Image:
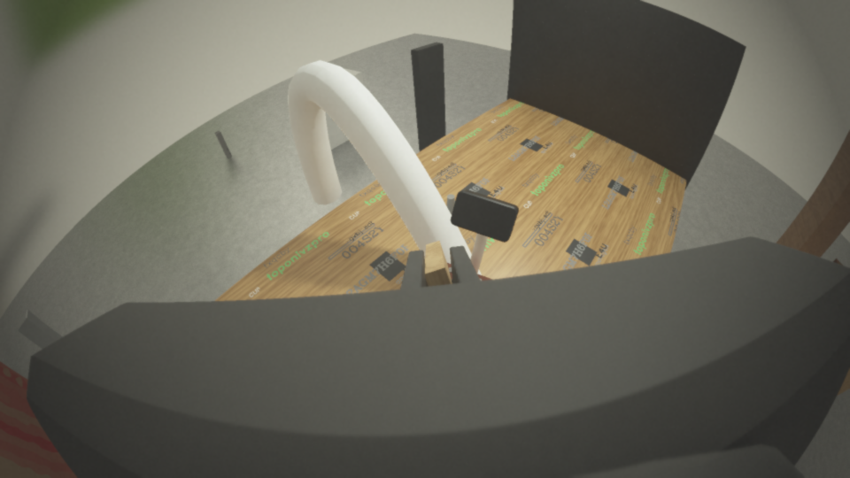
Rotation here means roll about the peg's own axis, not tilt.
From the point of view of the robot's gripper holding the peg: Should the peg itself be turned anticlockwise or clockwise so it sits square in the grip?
clockwise
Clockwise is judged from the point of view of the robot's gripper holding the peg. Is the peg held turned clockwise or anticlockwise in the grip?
anticlockwise
